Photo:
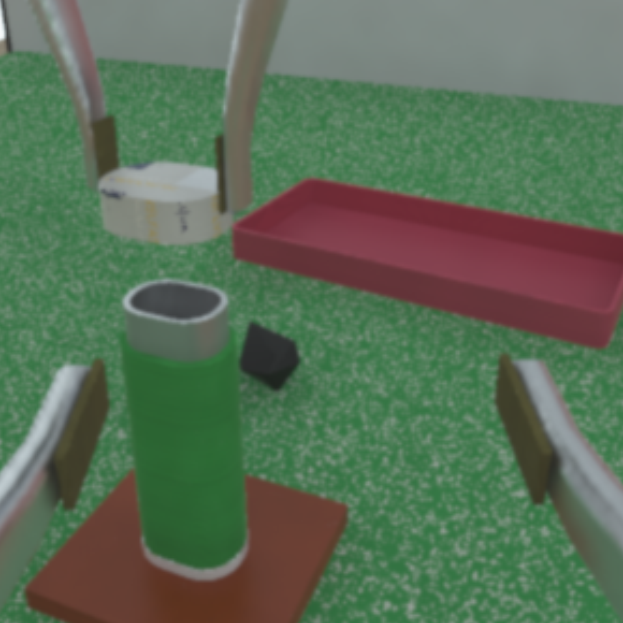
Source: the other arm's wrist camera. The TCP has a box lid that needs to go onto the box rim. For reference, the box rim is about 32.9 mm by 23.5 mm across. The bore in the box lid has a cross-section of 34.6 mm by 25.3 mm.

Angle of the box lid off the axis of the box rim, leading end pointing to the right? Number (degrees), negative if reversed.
0
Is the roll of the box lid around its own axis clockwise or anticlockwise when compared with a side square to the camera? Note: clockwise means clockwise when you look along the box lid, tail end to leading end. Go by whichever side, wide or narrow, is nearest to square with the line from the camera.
clockwise
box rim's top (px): (175, 300)
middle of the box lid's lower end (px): (168, 221)
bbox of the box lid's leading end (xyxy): [104, 201, 233, 245]
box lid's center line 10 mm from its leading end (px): (166, 190)
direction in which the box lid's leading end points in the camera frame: [0.01, 0.92, 0.39]
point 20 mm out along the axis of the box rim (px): (170, 241)
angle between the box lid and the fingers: 0°
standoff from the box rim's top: 26.4 mm
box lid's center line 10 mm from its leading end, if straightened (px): (166, 190)
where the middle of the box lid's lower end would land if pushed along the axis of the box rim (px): (175, 300)
